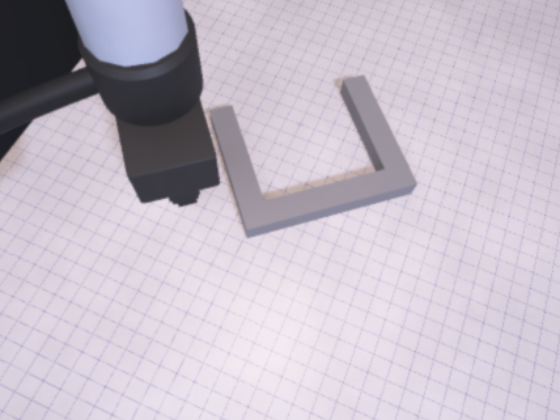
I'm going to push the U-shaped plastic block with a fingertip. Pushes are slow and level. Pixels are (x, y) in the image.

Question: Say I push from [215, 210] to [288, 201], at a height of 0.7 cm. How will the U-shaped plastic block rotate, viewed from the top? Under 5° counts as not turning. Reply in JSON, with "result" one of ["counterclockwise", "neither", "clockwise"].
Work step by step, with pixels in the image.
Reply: In the image, it goes mostly right.
The center of mass is at [314, 165].
The push's line passes below the center of mass.
Pushing right, below the center of mass, turns it counterclockwise.
Answer: {"result": "counterclockwise"}
